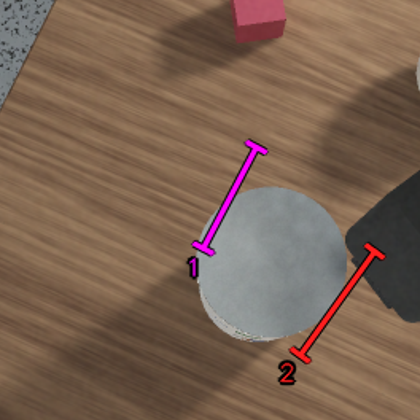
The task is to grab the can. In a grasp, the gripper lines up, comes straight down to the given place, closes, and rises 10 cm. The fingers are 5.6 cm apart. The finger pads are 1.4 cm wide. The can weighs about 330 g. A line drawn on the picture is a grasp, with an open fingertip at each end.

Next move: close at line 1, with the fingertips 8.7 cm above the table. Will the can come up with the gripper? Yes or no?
No
